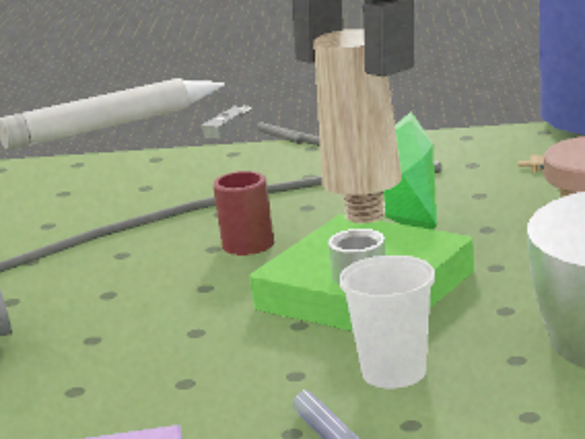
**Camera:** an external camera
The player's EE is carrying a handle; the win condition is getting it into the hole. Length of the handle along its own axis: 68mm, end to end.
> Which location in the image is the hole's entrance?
[356, 239]
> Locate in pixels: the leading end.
[365, 216]
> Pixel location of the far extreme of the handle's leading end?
[365, 209]
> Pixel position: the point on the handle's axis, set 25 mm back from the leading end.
[359, 154]
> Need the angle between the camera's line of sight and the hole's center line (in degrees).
66.9
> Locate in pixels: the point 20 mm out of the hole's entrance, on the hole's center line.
[352, 193]
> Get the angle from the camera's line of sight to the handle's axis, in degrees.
68.6
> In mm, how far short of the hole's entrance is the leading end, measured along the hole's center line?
17.6 mm
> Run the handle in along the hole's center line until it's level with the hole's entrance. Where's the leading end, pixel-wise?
[369, 258]
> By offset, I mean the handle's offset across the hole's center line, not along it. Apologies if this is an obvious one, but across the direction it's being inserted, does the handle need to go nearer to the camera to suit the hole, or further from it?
further
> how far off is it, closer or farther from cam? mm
closer, 19.4 mm
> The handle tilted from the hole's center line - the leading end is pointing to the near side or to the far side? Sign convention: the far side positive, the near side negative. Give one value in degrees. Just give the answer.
-0.8
